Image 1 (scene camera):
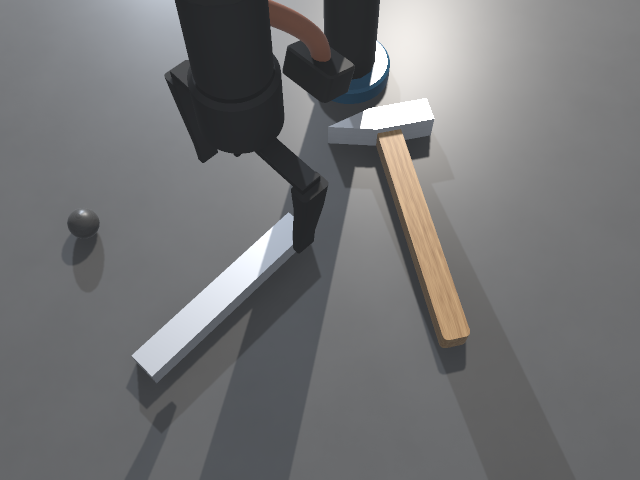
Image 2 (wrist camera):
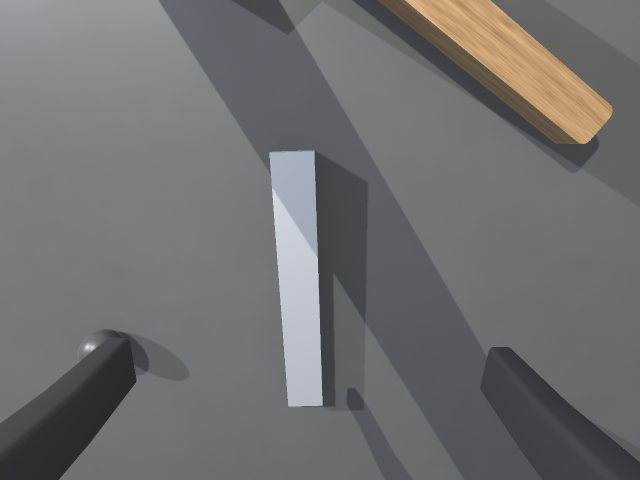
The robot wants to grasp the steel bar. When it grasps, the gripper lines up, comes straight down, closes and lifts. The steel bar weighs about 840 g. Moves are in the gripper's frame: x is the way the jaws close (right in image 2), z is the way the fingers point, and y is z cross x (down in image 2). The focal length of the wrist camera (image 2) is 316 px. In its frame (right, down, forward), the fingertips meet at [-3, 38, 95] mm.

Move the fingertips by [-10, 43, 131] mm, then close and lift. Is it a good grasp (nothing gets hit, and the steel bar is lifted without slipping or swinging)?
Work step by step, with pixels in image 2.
Open fingertips: [226, 290] and [370, 294]
Their height above the table: 12 mm
Way in: clear.
The fingers overlap it by 8 mm from their tips.
Width at the pads: 28 mm
Once gripped, the pads press on it head-on.
Weight: about 840 g
Center of mass: [300, 289], 2 mm horizontally from the middle of where it's gripped
The pads can hold that.
Answer: Yes

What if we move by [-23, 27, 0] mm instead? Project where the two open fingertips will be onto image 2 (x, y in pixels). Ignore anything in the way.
[74, 429] and [399, 435]

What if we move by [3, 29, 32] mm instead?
[193, 367] and [441, 372]

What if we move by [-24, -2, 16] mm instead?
[88, 323] and [396, 331]
